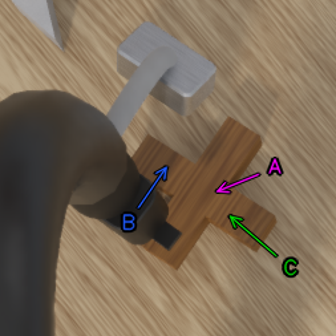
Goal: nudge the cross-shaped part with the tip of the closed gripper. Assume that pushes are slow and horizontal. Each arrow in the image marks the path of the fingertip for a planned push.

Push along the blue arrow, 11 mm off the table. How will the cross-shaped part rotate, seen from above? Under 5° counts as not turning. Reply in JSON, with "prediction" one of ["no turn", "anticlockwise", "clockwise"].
{"prediction": "clockwise"}
